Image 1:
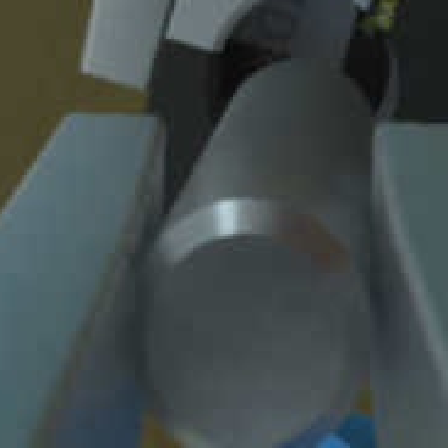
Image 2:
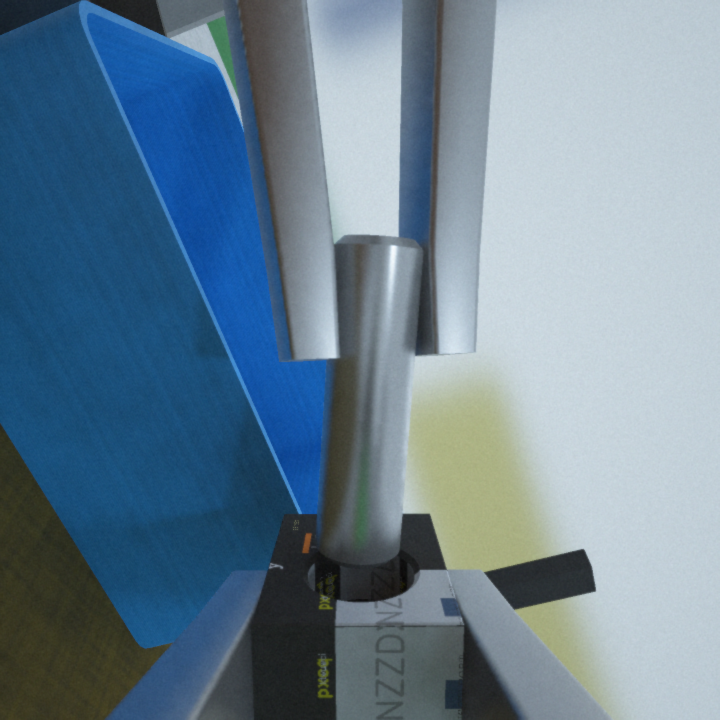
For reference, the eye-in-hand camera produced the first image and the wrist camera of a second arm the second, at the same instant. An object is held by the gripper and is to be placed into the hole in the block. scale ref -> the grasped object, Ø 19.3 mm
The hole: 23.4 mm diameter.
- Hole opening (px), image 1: (306, 84)
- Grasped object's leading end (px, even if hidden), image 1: (300, 136)
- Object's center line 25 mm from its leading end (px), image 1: (287, 186)
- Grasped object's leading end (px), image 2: (356, 552)
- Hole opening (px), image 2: (361, 569)
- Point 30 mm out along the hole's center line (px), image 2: (360, 436)
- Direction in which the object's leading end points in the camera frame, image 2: [-0.07, 0.99, 0.13]
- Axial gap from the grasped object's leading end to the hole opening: 0.7 mm
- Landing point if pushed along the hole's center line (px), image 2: (356, 555)
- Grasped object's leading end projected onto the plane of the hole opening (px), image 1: (300, 134)
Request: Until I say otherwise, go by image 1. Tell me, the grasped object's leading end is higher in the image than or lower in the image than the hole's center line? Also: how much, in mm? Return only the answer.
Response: 6.1 mm lower
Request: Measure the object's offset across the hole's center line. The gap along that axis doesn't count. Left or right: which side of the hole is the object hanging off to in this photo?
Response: left
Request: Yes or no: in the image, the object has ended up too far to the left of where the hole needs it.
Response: Yes
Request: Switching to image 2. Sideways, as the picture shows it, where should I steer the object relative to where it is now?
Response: Further right
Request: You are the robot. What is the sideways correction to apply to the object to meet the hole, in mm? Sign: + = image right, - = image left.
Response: +1.0 mm
